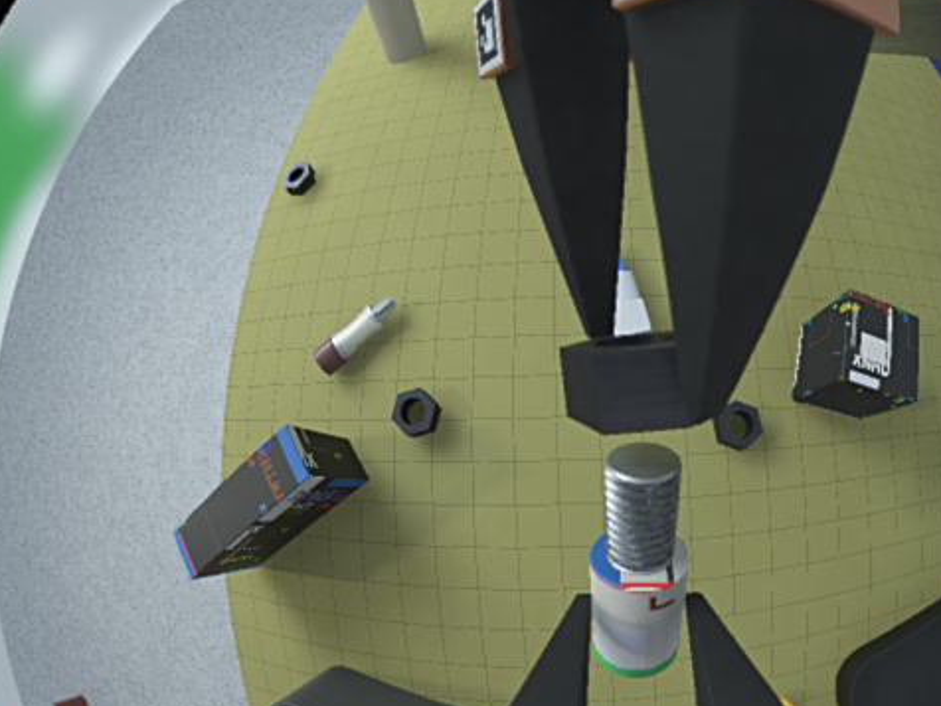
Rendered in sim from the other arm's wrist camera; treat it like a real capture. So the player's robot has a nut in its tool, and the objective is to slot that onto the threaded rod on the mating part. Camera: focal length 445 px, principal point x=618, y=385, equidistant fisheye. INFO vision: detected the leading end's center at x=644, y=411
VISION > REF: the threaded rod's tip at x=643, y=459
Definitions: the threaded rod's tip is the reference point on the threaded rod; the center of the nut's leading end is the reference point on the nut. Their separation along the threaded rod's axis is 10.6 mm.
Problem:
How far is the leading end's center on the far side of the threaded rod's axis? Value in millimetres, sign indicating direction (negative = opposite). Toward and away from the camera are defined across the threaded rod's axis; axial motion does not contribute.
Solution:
0
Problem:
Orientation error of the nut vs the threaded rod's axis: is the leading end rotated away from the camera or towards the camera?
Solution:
Towards
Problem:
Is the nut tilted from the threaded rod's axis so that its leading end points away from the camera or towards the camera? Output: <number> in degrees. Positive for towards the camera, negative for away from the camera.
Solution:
9
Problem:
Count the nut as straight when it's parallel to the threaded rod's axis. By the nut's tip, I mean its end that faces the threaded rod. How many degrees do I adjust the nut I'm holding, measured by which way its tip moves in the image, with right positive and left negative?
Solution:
-6°
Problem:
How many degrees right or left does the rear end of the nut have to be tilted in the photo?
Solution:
6° right.
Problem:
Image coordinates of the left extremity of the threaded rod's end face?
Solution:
x=607, y=458
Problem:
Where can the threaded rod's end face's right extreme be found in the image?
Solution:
x=679, y=460
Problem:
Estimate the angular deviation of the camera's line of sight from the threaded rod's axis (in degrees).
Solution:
59 deg
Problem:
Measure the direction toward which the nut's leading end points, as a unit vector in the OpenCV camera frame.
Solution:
[0.09, 0.97, 0.21]
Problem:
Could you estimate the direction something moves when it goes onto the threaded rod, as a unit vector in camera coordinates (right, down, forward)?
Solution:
[0.00, 0.93, 0.37]
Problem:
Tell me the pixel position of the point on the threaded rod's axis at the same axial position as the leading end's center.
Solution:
x=644, y=411
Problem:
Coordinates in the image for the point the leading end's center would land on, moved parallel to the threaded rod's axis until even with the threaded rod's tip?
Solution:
x=643, y=459
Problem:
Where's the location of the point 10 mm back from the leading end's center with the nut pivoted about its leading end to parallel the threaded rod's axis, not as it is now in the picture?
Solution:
x=645, y=361
